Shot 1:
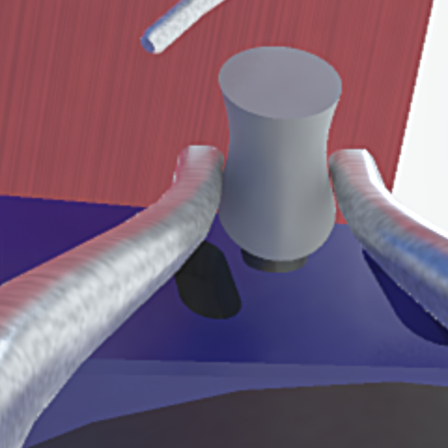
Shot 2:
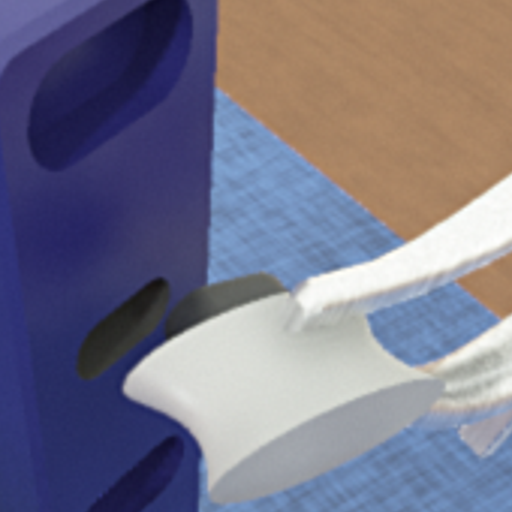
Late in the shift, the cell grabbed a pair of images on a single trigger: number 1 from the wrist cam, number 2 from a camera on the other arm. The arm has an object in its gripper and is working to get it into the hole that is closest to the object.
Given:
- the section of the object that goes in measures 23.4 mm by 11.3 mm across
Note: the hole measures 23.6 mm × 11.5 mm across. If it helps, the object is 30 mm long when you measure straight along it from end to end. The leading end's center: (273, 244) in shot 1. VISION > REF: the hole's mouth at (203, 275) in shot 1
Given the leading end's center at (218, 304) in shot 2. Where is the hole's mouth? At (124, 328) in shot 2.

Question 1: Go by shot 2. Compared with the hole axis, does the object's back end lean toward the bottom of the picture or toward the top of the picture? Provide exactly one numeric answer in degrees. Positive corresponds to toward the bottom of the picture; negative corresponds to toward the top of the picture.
17
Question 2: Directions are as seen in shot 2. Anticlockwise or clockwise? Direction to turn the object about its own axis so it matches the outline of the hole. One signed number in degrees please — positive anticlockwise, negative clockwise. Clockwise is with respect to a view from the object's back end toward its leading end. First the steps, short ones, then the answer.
Across its leading end, its midline runs from (205, 328) to (231, 278)
Matched to the hole, that would run from (212, 326) to (223, 281)
So it's rolled about 16° clockwise
=> 16
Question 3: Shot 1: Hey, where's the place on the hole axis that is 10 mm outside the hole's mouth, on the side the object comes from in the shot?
(217, 231)
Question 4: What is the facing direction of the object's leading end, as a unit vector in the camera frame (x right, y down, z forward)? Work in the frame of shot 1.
[-0.03, 0.97, 0.24]
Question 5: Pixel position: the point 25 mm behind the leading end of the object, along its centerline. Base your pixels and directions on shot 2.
(315, 416)
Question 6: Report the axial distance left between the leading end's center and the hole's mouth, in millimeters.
13.4 mm
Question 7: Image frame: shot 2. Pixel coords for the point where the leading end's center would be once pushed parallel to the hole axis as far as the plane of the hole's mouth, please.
(154, 268)
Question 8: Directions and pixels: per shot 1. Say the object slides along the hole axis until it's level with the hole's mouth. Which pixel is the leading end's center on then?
(253, 305)
